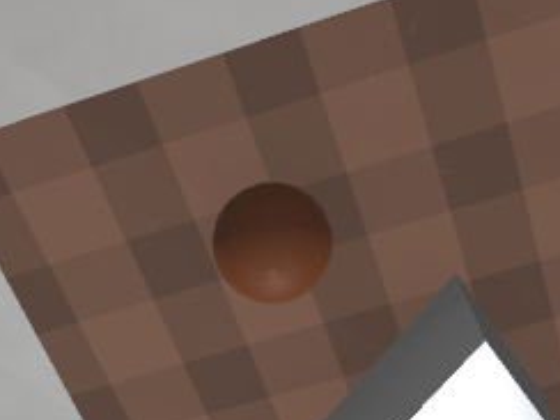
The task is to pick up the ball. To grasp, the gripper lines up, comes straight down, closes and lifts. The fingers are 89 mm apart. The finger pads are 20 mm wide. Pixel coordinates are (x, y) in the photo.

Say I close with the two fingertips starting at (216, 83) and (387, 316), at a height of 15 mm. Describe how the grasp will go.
It's held firmly, and lifts cleanly.
